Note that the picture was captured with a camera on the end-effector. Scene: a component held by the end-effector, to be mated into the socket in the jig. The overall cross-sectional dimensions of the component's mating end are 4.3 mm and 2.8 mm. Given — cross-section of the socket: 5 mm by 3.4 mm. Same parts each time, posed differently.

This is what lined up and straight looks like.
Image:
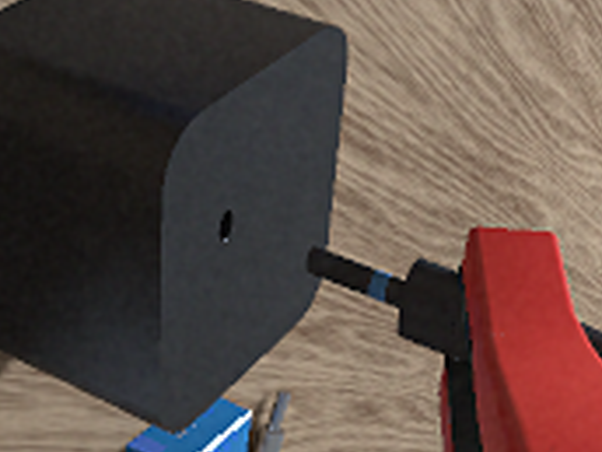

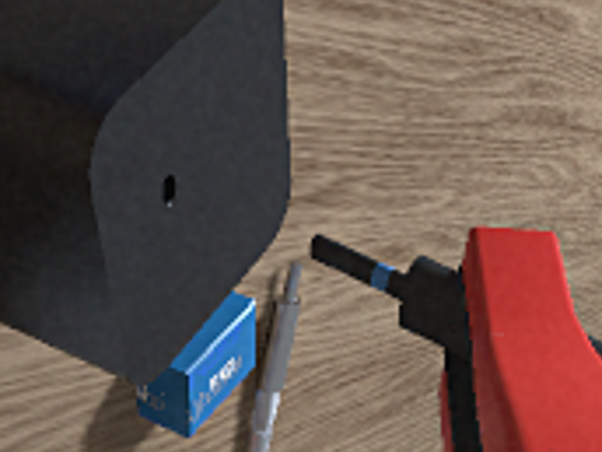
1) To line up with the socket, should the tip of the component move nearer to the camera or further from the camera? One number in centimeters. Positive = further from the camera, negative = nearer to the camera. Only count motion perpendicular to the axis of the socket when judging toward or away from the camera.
-0.18
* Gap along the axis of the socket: 2.32 cm
